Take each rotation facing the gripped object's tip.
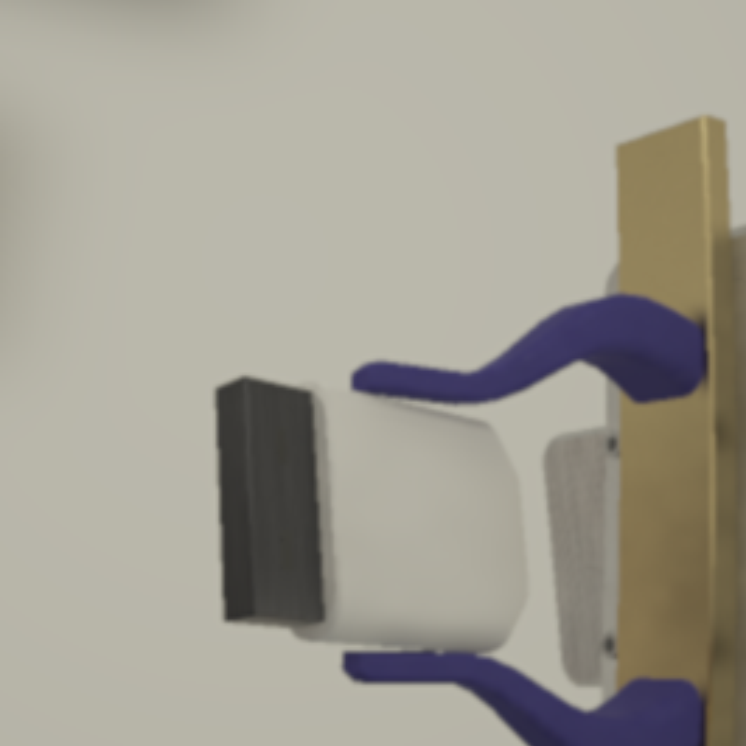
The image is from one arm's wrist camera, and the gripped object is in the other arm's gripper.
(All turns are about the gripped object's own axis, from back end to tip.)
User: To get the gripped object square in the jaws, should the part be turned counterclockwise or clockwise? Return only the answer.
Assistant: Clockwise
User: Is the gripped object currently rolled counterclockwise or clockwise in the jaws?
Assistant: Counterclockwise
